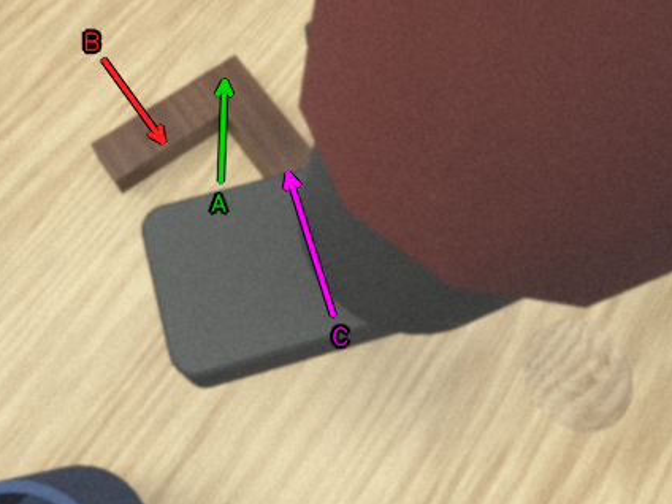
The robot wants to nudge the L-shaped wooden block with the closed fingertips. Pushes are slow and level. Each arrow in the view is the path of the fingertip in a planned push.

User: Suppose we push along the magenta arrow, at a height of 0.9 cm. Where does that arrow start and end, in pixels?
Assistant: From [333, 314] to [288, 174]

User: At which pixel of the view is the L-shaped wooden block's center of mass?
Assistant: [227, 141]

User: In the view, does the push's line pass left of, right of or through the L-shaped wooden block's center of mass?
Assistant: Right of it

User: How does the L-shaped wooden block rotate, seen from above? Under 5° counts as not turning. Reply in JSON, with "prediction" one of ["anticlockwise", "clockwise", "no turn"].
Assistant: {"prediction": "anticlockwise"}
